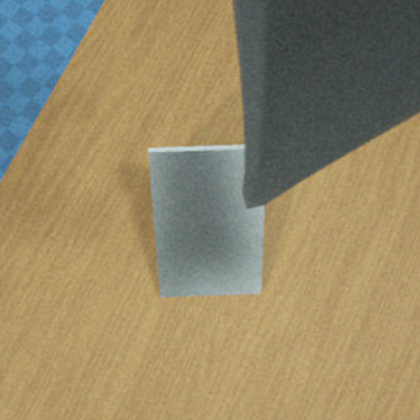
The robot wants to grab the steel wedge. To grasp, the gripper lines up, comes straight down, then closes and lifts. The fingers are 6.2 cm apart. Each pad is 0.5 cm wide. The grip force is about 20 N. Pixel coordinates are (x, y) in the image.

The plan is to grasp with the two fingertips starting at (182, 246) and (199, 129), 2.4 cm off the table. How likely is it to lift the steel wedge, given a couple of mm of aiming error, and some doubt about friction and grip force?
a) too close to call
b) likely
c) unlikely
c
